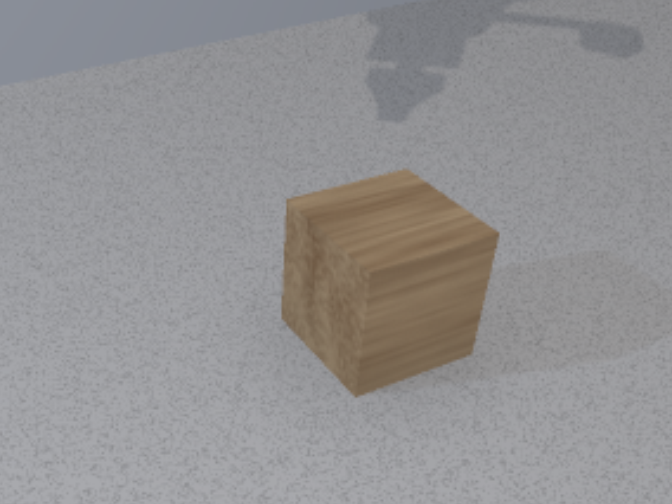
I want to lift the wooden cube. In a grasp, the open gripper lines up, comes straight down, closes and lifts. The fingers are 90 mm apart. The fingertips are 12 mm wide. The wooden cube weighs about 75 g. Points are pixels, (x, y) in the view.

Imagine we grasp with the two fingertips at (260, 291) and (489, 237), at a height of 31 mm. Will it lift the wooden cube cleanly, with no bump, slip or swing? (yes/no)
yes
